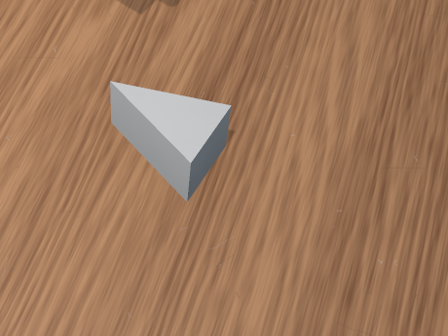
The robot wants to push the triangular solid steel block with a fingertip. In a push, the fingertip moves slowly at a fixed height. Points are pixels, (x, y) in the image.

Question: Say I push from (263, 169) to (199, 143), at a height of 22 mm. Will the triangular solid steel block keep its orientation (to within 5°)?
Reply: Yes
